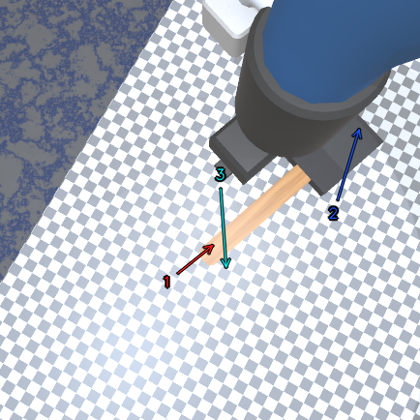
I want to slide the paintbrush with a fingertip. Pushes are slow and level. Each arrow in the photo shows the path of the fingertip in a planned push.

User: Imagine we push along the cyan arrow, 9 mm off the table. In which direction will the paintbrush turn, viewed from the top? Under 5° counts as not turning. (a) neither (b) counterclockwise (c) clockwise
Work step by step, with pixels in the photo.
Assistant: The push goes from [220, 188] to [226, 267].
In the photo, it goes mostly down.
The center of mass is at [302, 173].
The push's line passes left of the center of mass.
Pushing down, left of the center of mass, turns it counterclockwise.
Answer: b
